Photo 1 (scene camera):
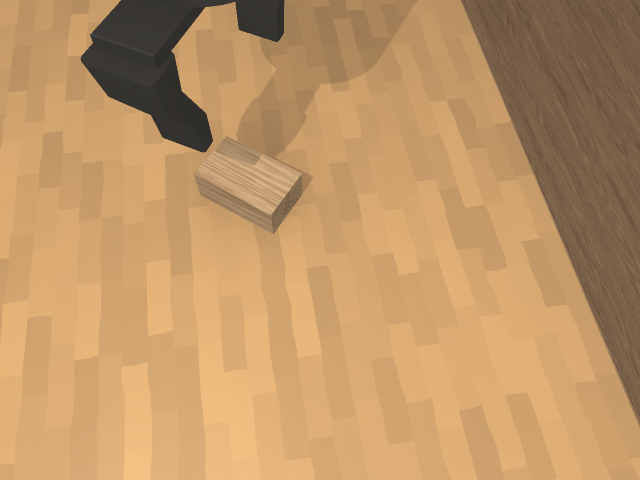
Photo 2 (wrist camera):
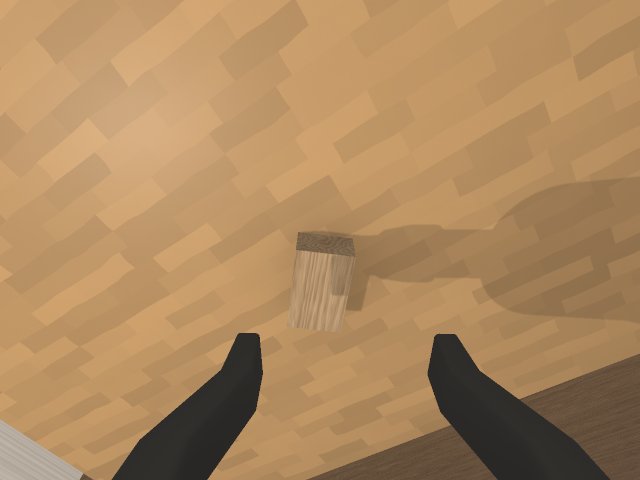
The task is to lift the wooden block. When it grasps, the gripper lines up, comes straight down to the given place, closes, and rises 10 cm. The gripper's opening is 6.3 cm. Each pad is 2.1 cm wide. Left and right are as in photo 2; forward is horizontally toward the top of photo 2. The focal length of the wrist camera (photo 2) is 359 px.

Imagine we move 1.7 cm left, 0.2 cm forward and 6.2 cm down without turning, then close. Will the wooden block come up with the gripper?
Yes.

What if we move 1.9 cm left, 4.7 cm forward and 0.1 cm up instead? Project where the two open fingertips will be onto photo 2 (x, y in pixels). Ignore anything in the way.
[188, 244] and [391, 245]

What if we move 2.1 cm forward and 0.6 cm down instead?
[259, 299] and [434, 300]

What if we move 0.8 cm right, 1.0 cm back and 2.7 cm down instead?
[289, 327] and [428, 328]

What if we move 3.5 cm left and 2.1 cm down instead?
[185, 319] and [333, 319]

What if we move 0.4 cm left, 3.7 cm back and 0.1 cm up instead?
[258, 423] and [409, 424]

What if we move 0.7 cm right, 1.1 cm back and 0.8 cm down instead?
[283, 361] and [439, 362]

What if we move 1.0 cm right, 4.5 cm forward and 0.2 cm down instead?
[281, 245] and [478, 245]

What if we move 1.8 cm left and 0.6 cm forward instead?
[210, 342] and [383, 343]
